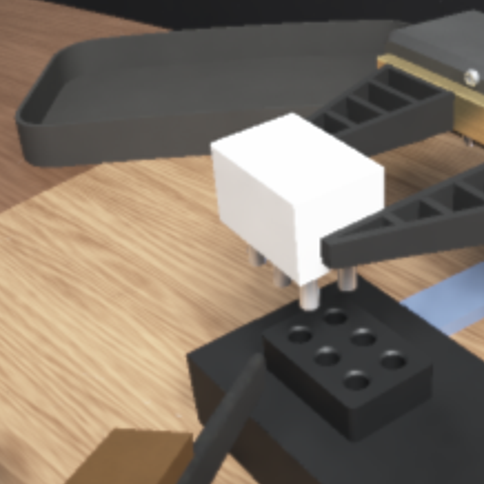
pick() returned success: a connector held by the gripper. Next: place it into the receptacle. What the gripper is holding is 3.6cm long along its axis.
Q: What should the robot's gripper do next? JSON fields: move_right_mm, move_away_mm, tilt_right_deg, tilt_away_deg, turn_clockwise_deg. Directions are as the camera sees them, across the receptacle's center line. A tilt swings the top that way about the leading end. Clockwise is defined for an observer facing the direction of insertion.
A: {"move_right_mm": 10.4, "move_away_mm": -14.8, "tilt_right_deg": 0, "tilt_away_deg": 2, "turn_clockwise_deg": -1}

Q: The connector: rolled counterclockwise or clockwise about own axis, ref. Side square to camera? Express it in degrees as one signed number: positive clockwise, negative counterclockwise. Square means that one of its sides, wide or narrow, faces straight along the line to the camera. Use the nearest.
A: -33

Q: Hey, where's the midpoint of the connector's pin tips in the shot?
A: (301, 273)

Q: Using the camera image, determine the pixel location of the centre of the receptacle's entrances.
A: (345, 347)

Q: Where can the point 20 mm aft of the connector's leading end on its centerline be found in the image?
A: (297, 209)

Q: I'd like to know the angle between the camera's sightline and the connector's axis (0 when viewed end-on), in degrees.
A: 53 degrees

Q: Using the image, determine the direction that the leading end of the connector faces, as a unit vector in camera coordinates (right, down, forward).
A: [-0.02, 0.75, 0.67]

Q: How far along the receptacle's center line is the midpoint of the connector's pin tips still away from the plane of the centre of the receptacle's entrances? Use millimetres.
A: 13.9 mm

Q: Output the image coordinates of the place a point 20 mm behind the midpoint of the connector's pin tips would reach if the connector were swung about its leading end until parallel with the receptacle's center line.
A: (297, 207)
